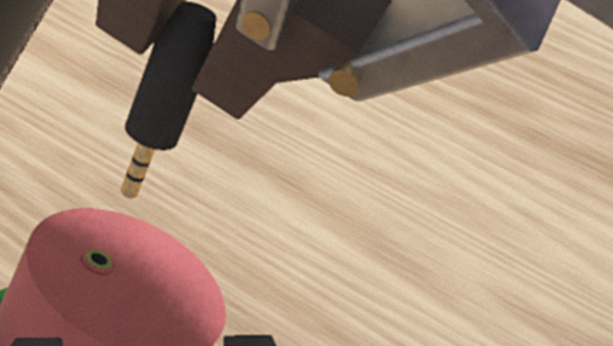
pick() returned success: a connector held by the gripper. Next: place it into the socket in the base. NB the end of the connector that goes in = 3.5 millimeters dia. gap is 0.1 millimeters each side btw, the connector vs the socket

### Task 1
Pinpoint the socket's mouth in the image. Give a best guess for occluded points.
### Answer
(99, 259)

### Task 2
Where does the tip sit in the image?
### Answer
(128, 194)

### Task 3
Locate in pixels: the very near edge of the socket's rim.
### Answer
(96, 264)

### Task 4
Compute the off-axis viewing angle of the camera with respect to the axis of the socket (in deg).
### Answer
54°

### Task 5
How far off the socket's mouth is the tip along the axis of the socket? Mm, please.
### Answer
19 mm

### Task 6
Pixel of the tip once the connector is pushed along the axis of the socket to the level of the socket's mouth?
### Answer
(92, 267)

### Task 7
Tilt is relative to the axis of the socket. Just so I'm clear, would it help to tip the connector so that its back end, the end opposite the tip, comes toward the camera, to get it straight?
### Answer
No

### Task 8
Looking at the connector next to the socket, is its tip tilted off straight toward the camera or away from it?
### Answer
Its tip is tilted off away from the camera.

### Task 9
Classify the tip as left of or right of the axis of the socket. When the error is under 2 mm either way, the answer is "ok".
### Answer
ok

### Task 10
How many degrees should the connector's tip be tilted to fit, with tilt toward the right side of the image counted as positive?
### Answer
-4°

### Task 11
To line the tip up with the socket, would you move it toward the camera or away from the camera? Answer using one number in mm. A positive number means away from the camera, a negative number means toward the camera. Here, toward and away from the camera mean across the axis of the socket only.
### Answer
+3

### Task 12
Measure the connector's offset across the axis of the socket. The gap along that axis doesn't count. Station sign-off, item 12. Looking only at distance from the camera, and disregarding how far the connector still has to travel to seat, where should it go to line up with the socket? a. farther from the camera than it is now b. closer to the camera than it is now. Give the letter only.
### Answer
a

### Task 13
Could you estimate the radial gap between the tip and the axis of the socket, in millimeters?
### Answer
3 mm
